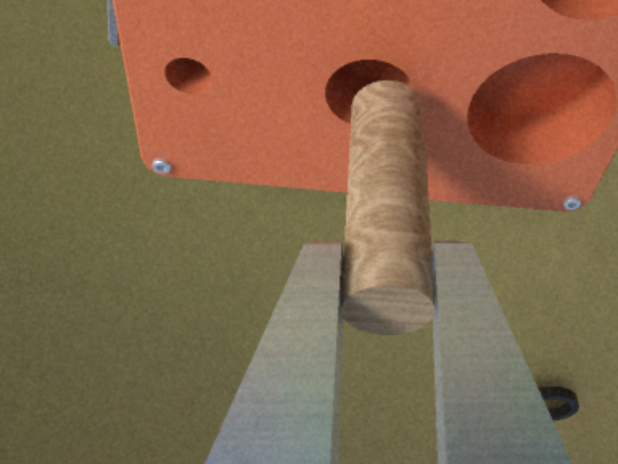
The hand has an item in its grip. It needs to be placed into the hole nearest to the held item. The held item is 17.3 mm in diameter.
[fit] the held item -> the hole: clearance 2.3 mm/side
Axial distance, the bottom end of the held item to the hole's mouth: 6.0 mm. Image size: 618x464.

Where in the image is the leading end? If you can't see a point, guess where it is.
(387,108)
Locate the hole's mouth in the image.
(369,95)
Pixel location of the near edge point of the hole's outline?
(369,59)
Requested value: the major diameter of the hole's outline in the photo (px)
89 px
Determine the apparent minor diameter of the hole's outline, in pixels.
68 px
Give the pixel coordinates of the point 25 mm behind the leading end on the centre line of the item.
(388,187)
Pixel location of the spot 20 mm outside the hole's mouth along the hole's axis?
(368,153)
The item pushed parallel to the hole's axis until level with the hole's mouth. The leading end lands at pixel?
(387,92)
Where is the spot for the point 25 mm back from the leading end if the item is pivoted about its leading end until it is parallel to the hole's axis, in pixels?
(388,187)
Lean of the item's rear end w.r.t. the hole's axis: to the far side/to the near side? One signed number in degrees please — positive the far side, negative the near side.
0
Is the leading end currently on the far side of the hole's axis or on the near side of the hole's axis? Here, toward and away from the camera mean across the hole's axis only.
near side
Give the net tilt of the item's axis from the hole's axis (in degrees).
0°
